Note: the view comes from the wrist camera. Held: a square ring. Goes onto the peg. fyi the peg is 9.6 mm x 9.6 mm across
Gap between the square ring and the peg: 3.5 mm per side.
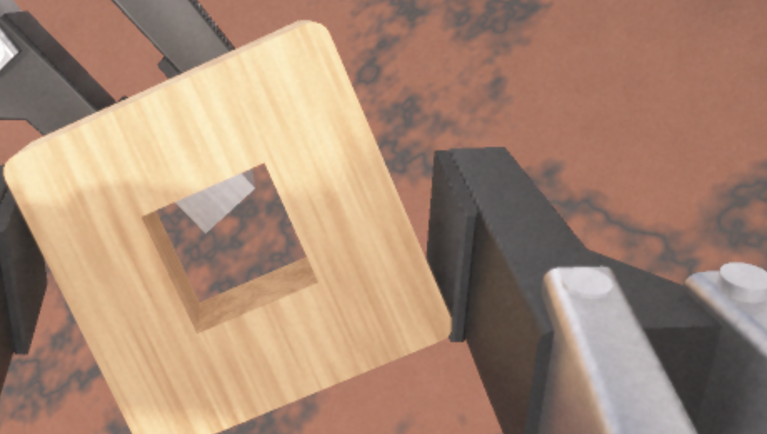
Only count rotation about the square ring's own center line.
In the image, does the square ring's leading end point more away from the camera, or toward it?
Away
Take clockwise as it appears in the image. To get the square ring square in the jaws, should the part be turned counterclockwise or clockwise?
Clockwise
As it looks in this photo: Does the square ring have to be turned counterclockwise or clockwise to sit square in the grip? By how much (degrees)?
22° clockwise
